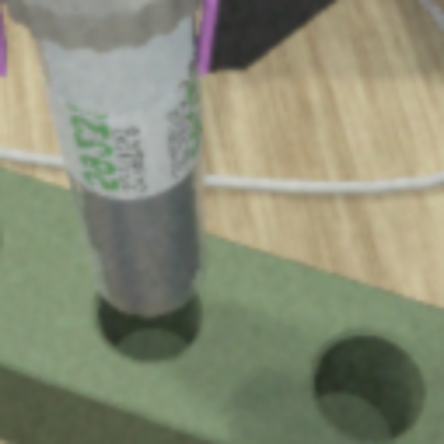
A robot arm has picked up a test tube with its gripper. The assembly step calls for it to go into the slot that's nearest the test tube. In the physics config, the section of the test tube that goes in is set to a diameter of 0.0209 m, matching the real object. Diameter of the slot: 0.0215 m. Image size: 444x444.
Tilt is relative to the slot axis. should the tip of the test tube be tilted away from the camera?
yes

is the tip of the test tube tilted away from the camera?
no

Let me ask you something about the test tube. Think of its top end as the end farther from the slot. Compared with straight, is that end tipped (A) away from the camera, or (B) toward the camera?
A

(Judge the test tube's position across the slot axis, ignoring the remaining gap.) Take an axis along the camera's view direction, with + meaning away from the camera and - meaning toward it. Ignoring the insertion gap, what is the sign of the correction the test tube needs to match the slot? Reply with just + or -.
+

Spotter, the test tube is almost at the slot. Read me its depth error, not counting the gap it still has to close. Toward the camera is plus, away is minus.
+3.3 mm

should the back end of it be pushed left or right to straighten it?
right

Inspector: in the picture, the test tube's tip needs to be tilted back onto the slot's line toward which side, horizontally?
Left
